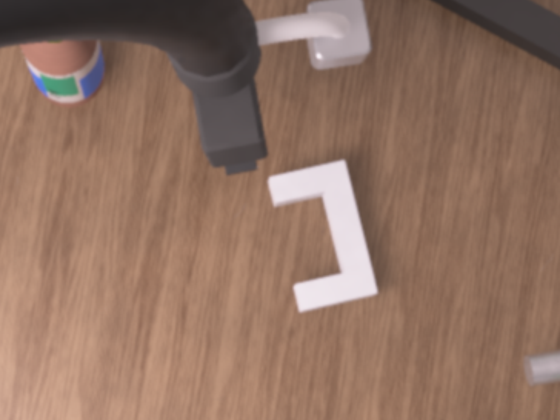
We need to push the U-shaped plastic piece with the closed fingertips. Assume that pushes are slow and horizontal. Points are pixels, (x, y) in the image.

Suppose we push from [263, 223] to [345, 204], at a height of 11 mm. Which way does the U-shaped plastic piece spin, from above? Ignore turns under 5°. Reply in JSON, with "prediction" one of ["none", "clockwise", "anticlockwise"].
{"prediction": "clockwise"}

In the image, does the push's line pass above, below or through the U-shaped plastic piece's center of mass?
Above it

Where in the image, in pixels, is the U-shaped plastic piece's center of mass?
[330, 234]

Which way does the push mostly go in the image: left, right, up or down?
right
